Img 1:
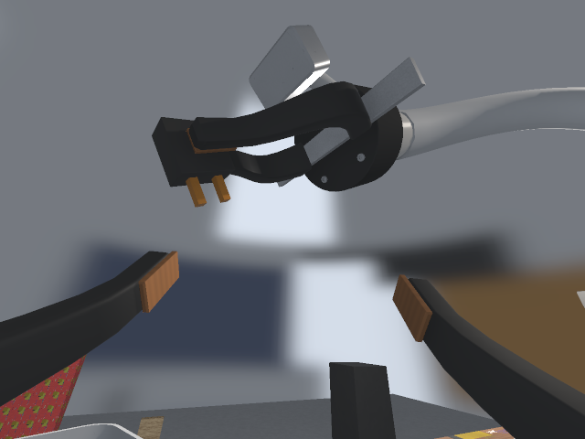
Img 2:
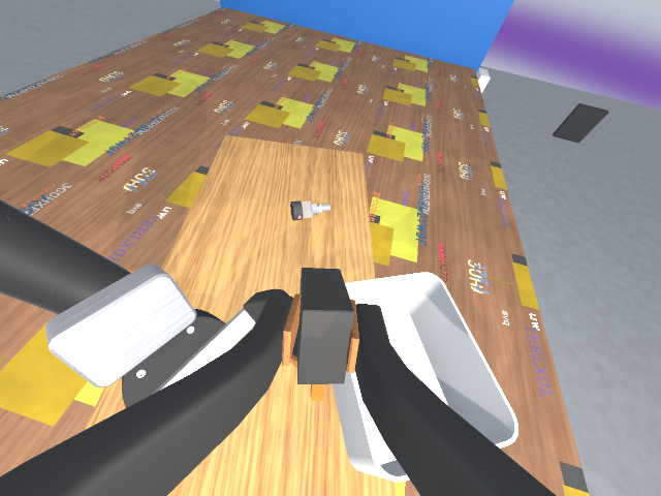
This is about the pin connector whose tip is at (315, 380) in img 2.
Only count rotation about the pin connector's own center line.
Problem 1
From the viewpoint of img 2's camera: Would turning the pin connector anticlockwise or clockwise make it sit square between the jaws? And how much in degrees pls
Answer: clockwise, 8 degrees

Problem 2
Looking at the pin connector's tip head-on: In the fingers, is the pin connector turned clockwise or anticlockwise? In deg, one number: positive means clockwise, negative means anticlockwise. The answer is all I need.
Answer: 8
